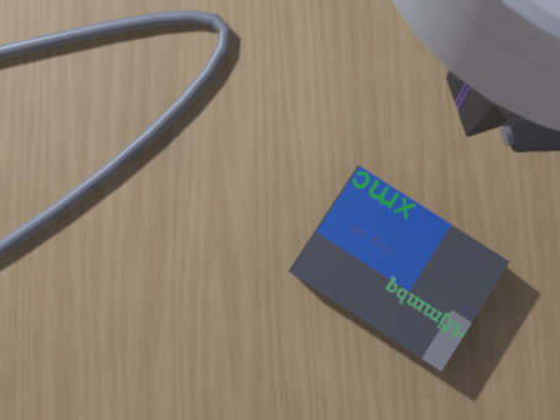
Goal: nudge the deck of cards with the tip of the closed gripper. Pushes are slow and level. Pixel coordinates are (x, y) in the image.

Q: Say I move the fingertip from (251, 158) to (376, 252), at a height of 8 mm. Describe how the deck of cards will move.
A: It slides along with almost no turn.
